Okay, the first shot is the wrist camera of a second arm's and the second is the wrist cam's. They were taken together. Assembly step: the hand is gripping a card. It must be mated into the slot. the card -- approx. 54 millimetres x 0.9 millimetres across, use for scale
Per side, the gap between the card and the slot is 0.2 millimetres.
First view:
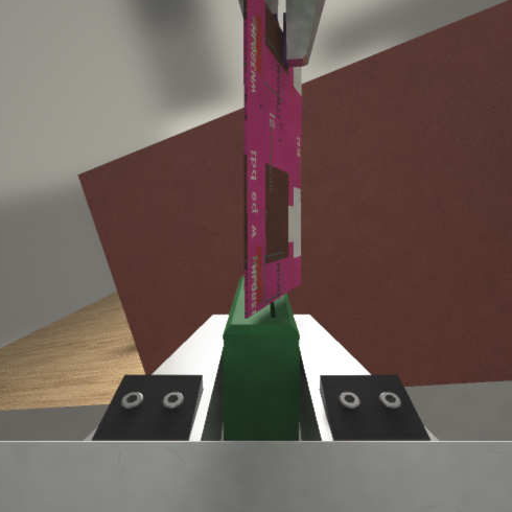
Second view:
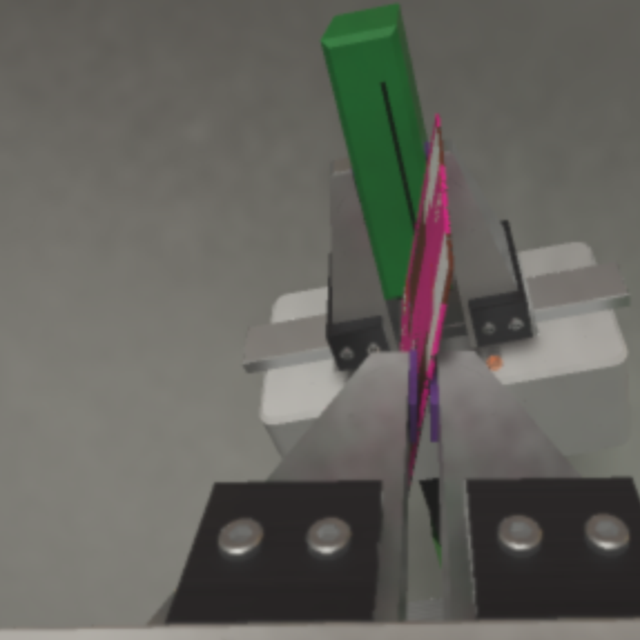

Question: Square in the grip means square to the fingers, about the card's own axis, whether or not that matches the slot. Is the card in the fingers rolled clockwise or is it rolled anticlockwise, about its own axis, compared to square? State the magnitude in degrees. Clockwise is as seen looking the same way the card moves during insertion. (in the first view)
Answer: 9.8° clockwise

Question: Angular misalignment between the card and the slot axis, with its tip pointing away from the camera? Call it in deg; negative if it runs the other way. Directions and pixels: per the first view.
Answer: -1.9

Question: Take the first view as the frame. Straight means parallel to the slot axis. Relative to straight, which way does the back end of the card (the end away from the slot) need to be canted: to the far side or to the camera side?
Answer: Camera side

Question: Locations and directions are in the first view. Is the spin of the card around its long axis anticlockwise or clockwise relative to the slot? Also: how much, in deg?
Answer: 20.6° clockwise

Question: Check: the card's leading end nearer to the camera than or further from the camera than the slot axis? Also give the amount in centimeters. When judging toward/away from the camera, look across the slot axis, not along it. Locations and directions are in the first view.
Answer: 0.85 cm nearer

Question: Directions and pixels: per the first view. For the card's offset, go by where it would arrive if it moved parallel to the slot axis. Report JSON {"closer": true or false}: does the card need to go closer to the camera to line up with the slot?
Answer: {"closer": false}

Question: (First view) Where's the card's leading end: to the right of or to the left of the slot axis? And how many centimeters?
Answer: 0.27 cm right

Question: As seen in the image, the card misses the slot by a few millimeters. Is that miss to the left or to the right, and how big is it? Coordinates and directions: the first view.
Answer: To the right, 2.7 mm

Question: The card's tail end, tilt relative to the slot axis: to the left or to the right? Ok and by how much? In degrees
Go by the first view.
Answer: 0.2° left
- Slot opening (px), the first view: (270, 294)
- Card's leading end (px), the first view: (278, 297)
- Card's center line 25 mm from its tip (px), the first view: (278, 219)
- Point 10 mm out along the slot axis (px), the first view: (270, 265)
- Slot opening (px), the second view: (404, 182)
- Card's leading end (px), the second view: (420, 211)
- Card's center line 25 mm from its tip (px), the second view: (420, 252)
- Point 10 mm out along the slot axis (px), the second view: (404, 197)
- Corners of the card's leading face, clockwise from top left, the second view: (435, 118), (438, 118), (406, 297), (403, 297)
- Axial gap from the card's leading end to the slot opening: 0.10 cm
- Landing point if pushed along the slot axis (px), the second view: (420, 210)
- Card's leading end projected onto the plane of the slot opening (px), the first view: (278, 300)
